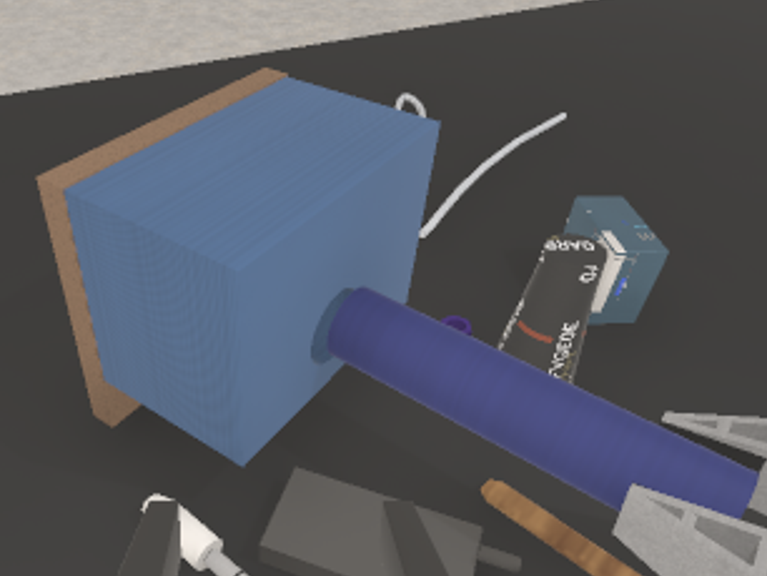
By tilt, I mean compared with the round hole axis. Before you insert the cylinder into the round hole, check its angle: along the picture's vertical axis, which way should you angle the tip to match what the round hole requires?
Down
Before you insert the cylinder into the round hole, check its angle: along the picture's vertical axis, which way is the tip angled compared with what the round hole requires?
Up
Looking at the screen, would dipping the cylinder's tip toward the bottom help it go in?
Yes
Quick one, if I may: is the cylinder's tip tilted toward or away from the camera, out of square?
Away
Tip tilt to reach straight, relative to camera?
1.6° toward the camera.
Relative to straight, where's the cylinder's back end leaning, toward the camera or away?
It's leaning toward the camera.
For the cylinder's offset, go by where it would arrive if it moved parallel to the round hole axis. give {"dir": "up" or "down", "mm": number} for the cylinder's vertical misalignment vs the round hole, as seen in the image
{"dir": "up", "mm": 3.9}
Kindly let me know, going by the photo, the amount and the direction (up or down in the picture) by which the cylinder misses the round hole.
Up, 3.9 mm
